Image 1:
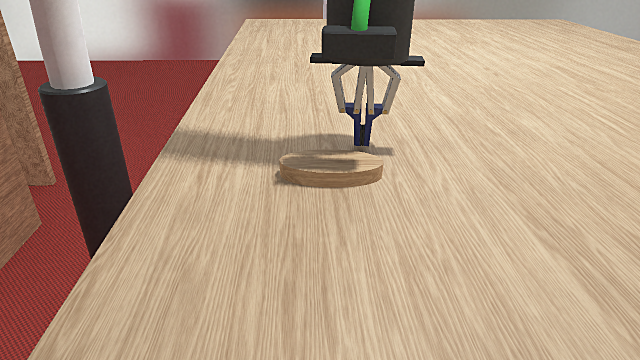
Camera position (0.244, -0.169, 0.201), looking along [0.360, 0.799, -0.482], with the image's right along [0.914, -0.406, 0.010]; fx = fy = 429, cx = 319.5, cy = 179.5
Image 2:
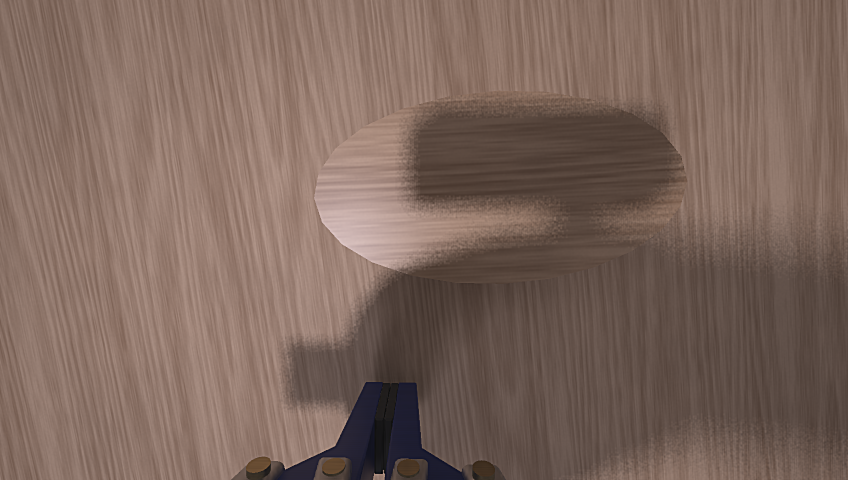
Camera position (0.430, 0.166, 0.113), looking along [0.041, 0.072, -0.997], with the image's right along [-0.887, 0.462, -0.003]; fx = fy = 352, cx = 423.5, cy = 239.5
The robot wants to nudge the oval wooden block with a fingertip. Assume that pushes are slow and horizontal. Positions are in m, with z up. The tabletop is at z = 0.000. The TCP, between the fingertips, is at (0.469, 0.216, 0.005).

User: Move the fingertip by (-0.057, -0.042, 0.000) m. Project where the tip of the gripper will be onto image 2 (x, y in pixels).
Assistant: (491, 204)

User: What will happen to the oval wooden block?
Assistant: It slides along with almost no turn.

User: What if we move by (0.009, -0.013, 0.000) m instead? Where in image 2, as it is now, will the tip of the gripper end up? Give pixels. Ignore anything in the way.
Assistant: (345, 384)

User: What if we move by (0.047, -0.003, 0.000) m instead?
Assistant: (257, 462)

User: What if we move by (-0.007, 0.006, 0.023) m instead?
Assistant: (418, 463)
